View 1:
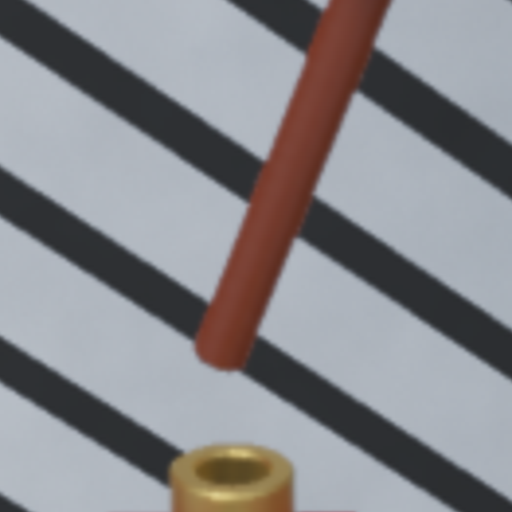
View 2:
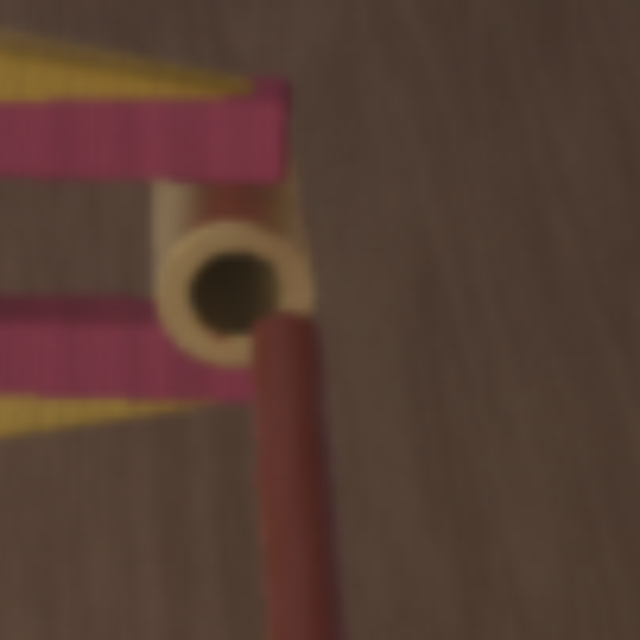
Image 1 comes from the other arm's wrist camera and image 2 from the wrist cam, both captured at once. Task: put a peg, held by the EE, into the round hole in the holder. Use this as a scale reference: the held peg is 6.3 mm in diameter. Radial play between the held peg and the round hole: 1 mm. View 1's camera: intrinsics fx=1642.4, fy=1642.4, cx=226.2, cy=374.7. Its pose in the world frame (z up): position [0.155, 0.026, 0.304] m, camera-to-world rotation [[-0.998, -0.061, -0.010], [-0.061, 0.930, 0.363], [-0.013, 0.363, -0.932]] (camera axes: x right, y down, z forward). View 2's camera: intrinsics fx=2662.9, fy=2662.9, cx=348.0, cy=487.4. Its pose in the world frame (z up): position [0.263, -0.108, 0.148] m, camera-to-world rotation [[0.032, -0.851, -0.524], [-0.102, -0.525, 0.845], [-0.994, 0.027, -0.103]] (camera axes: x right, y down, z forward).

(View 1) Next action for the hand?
Tilt the peg's rear end 21 degrees left, pivoting on its tip. Move the peg 0.0017 m right and 0.0037 m closer to the camera. Then guide it straight in.
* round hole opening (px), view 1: (232, 467)
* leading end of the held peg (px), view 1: (216, 361)
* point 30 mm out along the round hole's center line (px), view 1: (231, 215)
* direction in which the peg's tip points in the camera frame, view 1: [-0.35, 0.86, 0.36]
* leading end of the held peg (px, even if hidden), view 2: (285, 332)
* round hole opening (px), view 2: (236, 297)
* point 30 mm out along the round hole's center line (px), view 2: (253, 449)
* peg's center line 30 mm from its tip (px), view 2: (305, 604)
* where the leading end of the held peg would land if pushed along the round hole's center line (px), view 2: (277, 278)
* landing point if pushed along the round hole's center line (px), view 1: (217, 454)
